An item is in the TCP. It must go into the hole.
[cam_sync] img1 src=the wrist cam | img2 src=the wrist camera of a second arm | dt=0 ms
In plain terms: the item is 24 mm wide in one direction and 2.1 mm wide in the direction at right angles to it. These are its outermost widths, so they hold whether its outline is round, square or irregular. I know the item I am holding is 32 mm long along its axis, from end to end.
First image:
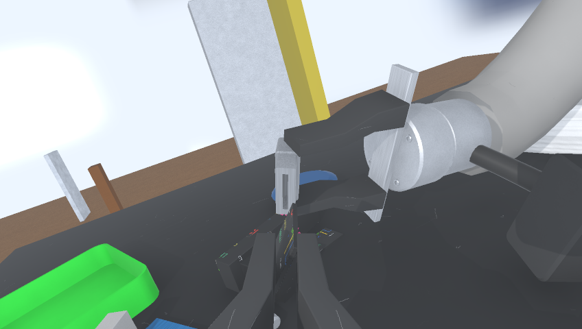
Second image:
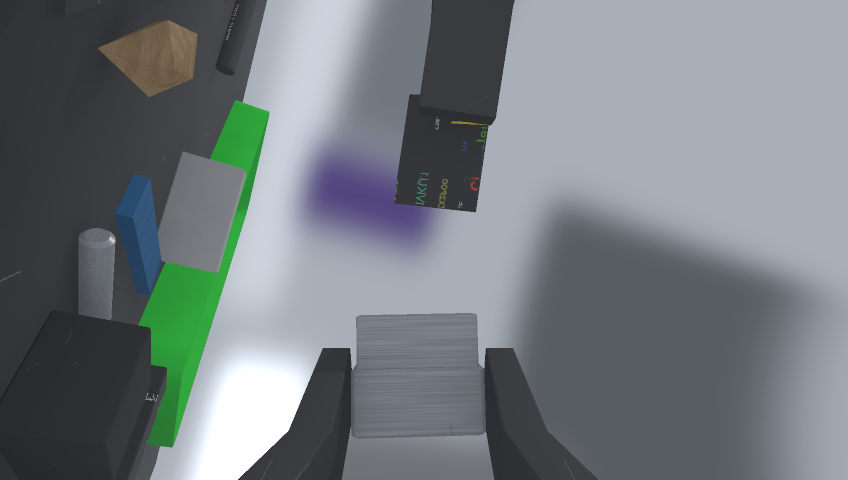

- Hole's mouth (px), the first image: (285, 192)
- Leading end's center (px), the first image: (285, 223)
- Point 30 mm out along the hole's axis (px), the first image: (280, 231)
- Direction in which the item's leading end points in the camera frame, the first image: [0.00, -0.43, 0.90]
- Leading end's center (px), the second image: (433, 207)
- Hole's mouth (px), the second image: (416, 314)
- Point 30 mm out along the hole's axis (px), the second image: (414, 209)
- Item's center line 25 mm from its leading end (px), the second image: (446, 120)
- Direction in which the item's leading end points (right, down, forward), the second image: [-0.15, 0.99, -0.02]
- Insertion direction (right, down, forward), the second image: [0.02, 1.00, -0.09]
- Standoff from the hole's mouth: 30 mm
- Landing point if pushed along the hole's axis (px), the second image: (436, 315)
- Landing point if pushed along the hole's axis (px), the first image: (289, 185)

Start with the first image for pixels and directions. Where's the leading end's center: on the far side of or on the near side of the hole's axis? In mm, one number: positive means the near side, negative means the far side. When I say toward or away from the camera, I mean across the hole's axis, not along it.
6

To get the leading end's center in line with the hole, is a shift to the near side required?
No

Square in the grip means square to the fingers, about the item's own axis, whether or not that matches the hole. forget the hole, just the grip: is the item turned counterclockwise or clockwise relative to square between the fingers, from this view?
clockwise

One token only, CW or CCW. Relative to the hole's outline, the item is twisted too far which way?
CW

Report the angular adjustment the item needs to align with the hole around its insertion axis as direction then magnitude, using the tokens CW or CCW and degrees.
CCW 20

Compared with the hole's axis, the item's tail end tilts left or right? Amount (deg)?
Right, 3°

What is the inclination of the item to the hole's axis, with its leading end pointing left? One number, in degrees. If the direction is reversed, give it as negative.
3

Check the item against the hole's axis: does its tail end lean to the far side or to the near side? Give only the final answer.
Near side

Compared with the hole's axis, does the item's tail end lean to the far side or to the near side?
Near side
